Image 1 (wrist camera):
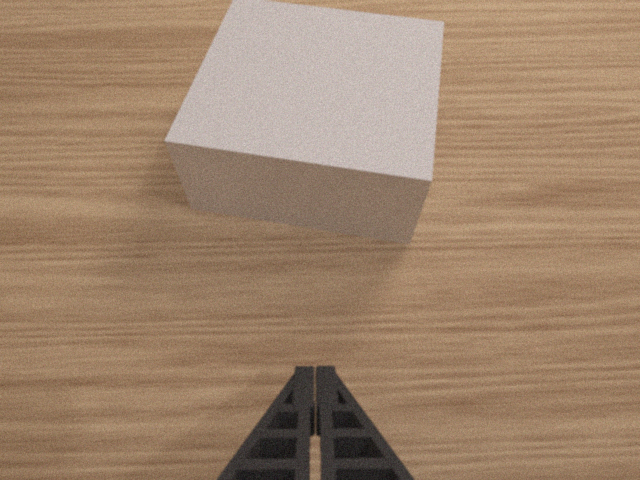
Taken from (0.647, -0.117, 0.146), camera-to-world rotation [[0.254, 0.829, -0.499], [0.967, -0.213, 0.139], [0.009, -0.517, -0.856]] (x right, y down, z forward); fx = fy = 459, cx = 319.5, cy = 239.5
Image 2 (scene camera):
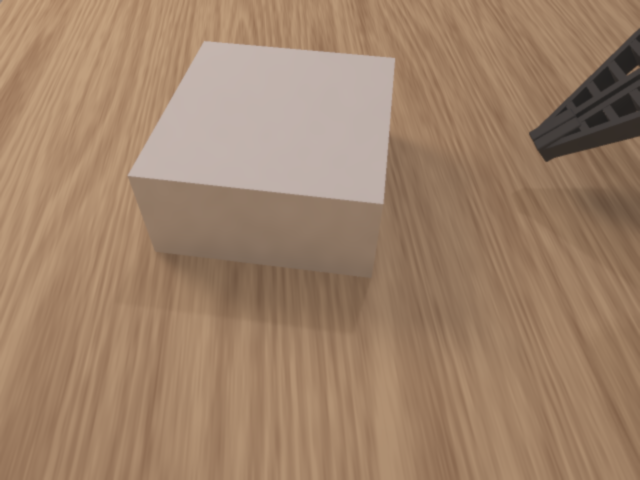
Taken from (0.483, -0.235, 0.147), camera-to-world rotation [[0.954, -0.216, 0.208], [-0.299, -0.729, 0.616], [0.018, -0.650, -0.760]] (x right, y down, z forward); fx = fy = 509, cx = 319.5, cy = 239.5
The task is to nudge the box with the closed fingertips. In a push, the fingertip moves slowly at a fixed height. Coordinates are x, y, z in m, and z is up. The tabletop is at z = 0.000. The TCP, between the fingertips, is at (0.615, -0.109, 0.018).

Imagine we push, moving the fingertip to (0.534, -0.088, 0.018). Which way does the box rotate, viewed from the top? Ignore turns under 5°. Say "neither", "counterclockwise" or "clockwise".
neither

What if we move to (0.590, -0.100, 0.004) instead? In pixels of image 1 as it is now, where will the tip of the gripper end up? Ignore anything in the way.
(323, 309)
